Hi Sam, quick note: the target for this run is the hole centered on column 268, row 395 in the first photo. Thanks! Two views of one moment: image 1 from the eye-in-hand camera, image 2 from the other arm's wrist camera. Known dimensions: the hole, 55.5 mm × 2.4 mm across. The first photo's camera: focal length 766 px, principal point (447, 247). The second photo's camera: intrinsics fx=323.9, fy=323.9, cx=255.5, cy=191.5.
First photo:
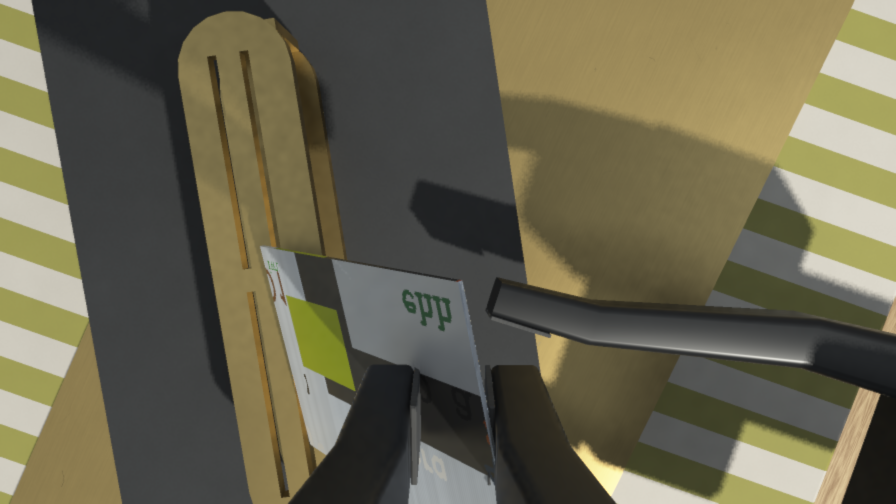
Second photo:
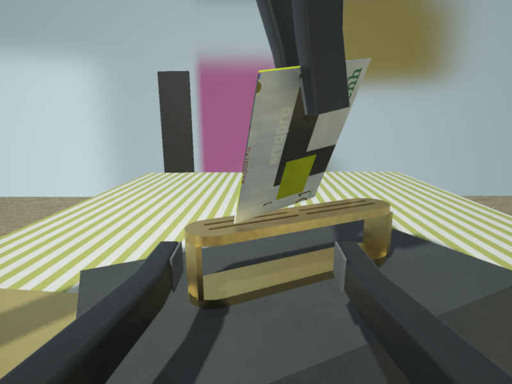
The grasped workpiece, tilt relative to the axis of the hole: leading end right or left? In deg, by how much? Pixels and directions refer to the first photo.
Left, 35 degrees

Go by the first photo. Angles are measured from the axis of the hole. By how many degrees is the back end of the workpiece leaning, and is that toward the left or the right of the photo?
35°, toward the right.

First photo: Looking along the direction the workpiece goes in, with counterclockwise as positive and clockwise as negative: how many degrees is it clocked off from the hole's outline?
5°

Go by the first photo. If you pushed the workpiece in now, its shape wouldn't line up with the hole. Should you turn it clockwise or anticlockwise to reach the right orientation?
Turn it clockwise.

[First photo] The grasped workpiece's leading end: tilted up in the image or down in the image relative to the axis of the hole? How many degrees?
Up, 1 degree

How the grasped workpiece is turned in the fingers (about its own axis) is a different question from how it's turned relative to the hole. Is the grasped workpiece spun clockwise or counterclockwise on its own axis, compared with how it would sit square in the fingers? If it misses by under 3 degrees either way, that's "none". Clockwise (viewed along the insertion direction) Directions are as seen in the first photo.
Counterclockwise

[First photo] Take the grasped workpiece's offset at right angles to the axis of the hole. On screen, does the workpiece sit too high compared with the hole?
Yes

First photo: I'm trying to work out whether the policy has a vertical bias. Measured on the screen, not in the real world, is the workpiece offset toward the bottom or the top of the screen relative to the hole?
Top
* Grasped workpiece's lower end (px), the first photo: (287, 347)
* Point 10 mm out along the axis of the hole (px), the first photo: (258, 405)
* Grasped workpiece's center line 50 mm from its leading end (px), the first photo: (383, 390)
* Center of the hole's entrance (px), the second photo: (250, 217)
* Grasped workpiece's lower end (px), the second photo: (276, 209)
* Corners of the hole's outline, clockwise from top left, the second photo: (203, 224), (289, 211), (291, 212), (204, 225)
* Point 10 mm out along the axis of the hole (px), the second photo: (250, 201)
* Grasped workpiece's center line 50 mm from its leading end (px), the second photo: (297, 139)
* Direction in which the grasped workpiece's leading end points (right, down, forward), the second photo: [-0.15, 0.68, 0.71]
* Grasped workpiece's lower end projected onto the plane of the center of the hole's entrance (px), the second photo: (276, 218)
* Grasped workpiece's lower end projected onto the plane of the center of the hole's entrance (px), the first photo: (291, 343)

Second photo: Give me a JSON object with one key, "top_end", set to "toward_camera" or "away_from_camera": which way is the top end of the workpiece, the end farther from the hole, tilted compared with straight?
{"top_end": "toward_camera"}

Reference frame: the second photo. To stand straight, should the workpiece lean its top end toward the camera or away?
away

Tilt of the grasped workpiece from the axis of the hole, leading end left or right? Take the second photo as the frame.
Left

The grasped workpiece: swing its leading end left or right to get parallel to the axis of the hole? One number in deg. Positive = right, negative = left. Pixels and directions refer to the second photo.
10
